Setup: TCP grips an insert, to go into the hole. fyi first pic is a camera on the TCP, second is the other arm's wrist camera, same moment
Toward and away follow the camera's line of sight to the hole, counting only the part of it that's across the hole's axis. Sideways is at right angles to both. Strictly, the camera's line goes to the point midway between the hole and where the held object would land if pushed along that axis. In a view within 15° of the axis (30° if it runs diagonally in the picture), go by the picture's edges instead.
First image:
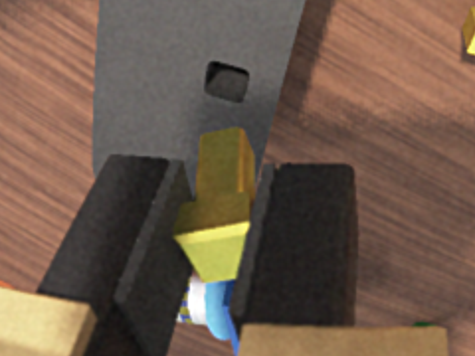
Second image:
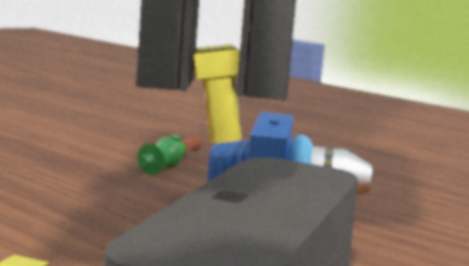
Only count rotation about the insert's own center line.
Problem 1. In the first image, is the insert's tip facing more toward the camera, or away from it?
away
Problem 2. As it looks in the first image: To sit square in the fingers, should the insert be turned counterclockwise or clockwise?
clockwise
